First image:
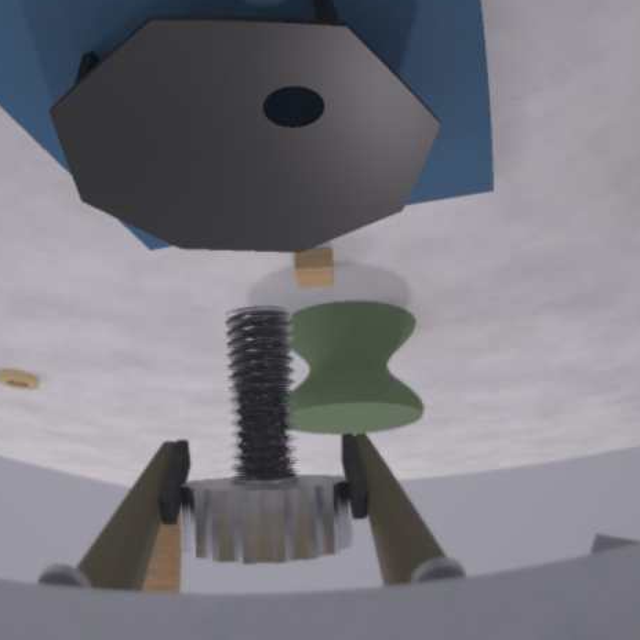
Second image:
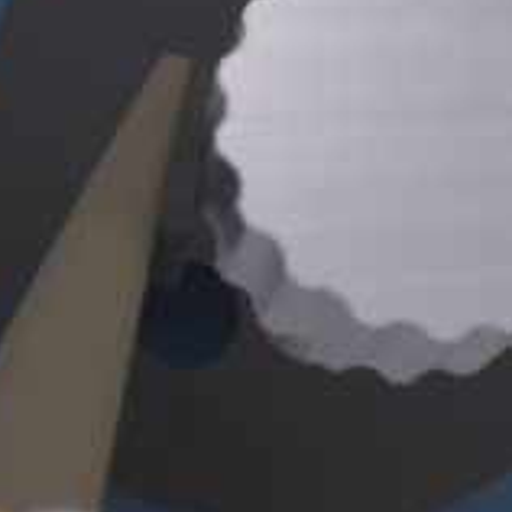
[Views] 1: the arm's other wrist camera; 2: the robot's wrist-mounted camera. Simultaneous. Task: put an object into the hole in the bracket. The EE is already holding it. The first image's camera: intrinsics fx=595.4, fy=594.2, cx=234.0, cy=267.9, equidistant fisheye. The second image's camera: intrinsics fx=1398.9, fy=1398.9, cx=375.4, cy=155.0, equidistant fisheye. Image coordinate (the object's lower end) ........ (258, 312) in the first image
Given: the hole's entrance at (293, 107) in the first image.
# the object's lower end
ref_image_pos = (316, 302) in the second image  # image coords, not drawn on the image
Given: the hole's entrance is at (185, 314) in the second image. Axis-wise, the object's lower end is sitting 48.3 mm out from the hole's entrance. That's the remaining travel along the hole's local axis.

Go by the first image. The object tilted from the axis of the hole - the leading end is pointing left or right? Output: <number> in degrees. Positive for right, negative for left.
-3
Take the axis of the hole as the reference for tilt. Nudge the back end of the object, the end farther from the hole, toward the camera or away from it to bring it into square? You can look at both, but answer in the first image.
Toward the camera
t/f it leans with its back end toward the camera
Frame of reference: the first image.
false
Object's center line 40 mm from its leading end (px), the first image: (266, 542)
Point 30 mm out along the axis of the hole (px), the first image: (297, 224)
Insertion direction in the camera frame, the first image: [0.03, -0.89, 0.46]
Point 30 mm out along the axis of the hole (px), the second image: (215, 294)
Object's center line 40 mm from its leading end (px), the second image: (436, 126)
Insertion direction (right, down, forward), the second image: [-0.24, 0.18, 0.95]
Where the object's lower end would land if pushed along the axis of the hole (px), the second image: (240, 332)
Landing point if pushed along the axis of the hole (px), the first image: (260, 106)
